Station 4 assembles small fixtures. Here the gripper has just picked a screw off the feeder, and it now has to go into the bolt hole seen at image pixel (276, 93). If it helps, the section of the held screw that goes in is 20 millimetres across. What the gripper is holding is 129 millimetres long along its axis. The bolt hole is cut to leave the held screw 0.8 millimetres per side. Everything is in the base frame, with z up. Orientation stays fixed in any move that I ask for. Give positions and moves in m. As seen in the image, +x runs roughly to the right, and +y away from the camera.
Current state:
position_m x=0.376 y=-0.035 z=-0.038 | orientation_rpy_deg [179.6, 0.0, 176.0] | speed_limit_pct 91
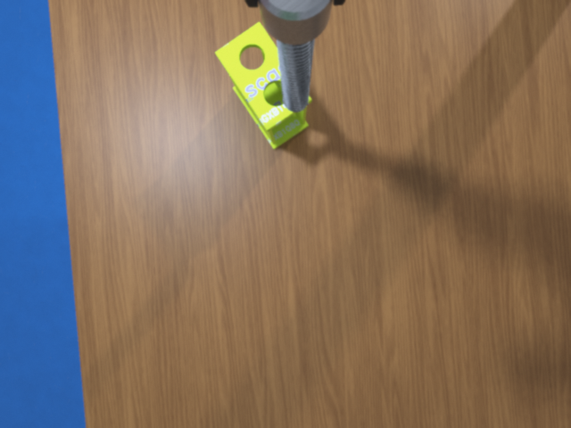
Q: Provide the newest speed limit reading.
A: 91%

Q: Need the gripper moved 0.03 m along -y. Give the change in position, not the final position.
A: x=0.000 y=-0.030 z=0.000

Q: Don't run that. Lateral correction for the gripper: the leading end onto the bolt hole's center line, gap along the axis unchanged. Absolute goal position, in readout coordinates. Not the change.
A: x=0.361 y=-0.023 z=-0.038
